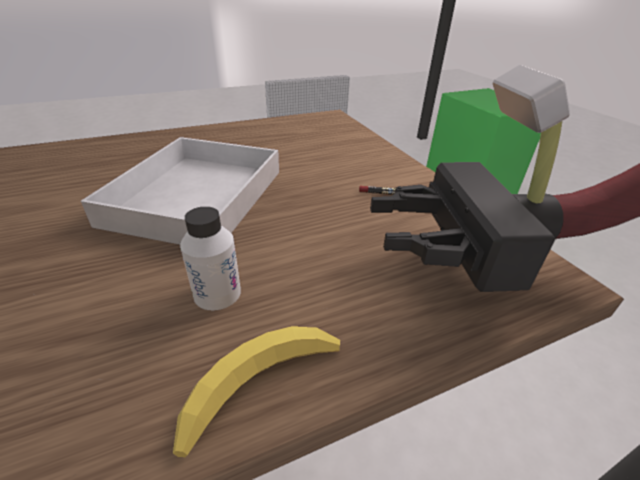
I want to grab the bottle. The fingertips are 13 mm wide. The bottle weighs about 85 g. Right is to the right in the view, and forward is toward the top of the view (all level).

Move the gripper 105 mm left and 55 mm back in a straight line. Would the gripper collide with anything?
No.
